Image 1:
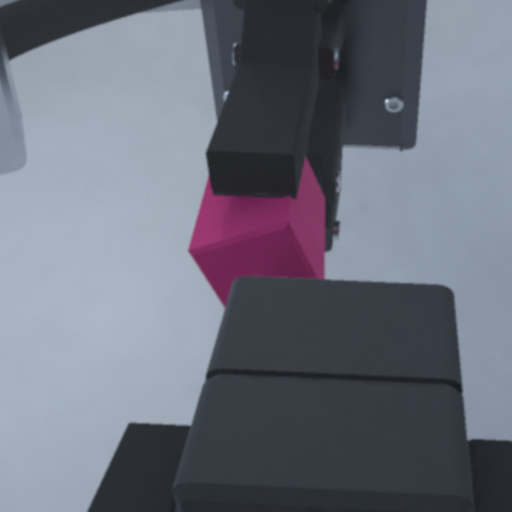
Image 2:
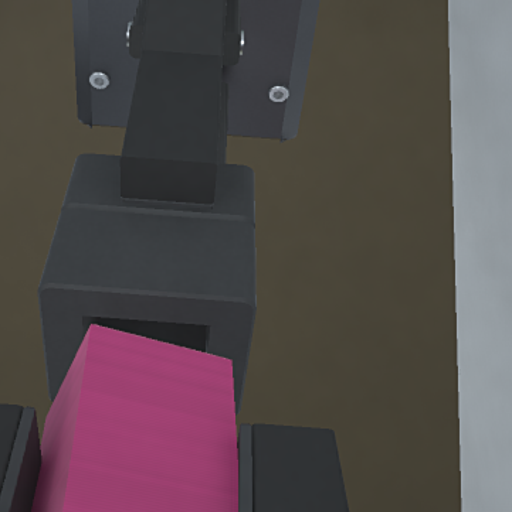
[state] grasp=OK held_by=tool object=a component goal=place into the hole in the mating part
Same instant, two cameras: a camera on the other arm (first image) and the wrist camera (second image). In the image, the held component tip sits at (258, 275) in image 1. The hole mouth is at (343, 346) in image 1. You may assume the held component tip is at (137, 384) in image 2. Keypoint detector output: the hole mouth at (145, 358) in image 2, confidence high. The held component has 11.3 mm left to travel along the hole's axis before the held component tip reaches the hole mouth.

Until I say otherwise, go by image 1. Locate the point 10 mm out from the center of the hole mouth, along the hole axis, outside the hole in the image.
(348, 285)
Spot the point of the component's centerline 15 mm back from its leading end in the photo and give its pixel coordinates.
(266, 208)
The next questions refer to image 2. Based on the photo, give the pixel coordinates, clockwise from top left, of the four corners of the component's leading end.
(95, 324), (224, 357), (175, 437), (53, 409)
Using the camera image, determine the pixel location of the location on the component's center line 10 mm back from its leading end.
(130, 481)
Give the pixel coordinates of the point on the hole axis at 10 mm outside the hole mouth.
(135, 437)
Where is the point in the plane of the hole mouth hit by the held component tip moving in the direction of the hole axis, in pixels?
(149, 292)
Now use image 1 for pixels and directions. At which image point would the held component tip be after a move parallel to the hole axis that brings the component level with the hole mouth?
(241, 343)
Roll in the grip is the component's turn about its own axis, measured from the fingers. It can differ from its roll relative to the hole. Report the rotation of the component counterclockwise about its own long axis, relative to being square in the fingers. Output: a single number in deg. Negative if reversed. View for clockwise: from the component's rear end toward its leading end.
-19
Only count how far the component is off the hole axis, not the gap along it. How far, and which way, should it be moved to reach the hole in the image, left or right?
13 mm right
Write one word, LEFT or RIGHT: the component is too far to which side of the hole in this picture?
LEFT
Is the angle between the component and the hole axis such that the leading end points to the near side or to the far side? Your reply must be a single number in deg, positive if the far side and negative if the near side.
-4
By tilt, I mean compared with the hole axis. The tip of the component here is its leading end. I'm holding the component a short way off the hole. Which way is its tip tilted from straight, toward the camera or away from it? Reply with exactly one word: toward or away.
toward
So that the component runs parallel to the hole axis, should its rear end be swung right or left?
right
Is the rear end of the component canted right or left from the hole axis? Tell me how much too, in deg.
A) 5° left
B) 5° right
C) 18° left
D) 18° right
A
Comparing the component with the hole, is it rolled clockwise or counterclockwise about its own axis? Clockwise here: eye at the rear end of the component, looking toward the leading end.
clockwise
